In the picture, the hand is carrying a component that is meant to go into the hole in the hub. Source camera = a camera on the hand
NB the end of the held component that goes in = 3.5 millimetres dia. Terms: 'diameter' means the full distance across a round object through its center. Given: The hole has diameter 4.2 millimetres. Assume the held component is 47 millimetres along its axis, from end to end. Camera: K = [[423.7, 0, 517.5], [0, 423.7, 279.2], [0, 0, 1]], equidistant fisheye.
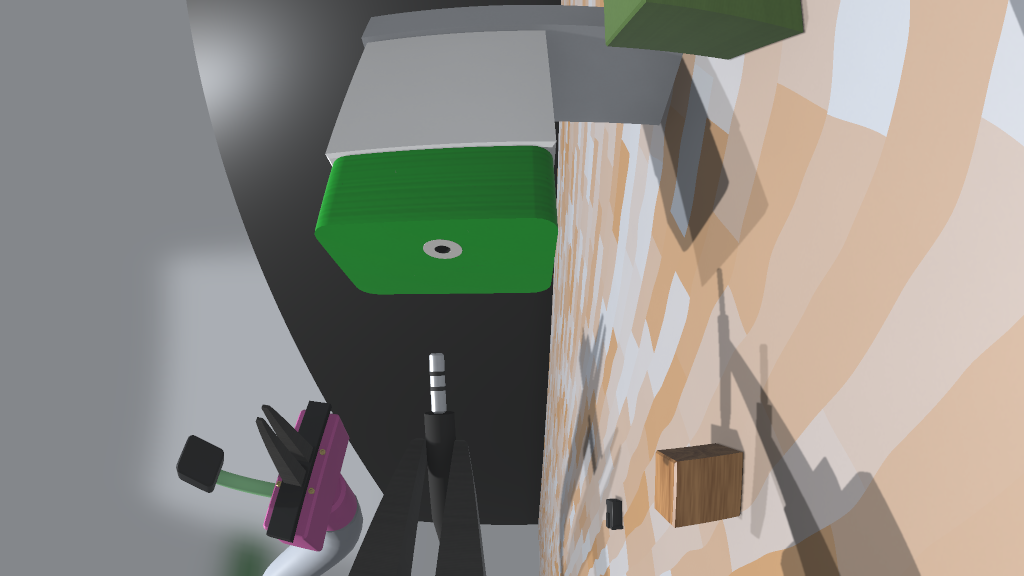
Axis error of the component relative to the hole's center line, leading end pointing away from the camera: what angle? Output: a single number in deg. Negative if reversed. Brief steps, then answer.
If it were straight, the component would be seen about 75° from end-on
It's seen about 90° from end-on
Its back end leans 90 - 75 = 15° away from the camera, so its leading end points towards the camera
Answer: -15
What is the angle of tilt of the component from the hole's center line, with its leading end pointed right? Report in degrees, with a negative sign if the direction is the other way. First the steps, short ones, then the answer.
Leading end at (436, 353)
30 mm back along its center line: (443, 478)
If it were straight, that would be at (432, 483)
The difference has a component of 11.6 px right
At about 4.4 px/mm, that's 11.6 / 4.4 = 2.6 mm
Its back end leans asin(2.6 / 30) = 5° that way, so its leading end points left
Answer: -5
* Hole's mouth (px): (442, 249)
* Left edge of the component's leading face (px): (431, 353)
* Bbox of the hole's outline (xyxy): [434, 245, 450, 253]
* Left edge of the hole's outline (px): (434, 248)
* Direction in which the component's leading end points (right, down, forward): [-0.05, -0.99, 0.16]
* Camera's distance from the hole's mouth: 10.8 cm
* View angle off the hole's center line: 62 deg
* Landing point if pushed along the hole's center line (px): (443, 251)
